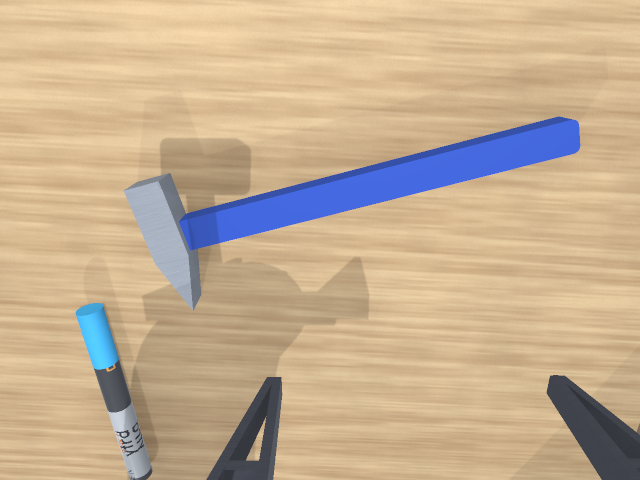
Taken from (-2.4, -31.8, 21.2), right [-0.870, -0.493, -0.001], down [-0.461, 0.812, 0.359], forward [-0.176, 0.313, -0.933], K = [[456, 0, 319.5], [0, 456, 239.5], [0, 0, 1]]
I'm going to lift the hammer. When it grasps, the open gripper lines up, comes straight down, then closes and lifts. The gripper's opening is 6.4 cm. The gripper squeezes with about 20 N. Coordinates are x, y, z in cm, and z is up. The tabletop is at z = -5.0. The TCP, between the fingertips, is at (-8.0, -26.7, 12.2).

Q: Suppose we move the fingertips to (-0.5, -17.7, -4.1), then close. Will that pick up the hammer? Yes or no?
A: Yes

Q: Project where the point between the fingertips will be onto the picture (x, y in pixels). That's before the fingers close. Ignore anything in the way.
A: (178, 264)

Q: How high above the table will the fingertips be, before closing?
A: 0.9 cm

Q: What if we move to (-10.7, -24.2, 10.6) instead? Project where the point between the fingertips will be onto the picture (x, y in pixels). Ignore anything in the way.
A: (435, 445)

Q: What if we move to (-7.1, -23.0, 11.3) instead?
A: (310, 444)
